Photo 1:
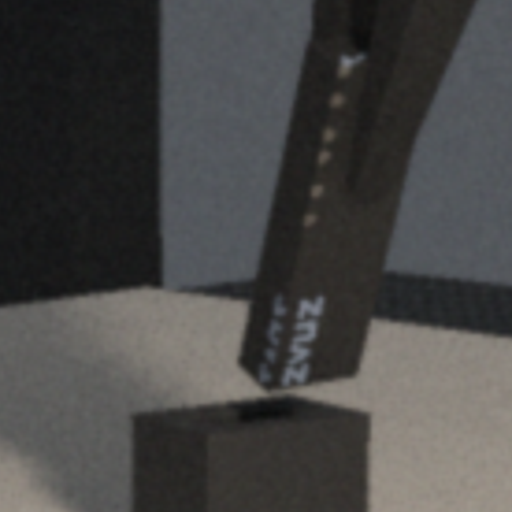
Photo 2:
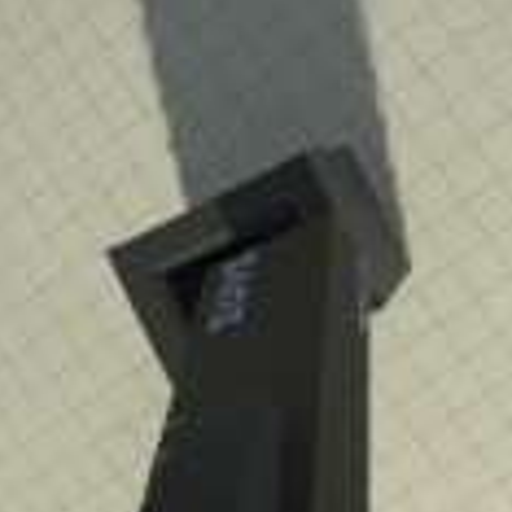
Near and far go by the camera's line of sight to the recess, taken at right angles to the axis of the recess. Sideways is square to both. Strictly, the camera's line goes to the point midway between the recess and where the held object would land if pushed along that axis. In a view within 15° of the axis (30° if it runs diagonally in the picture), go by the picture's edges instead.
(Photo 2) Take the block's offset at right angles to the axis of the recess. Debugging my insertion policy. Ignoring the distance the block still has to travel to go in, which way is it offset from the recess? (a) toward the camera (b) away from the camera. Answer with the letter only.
a
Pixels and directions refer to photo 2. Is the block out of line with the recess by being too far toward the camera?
Yes
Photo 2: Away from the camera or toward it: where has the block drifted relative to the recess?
Toward it
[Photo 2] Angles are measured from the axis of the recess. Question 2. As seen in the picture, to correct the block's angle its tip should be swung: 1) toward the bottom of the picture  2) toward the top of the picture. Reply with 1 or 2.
1
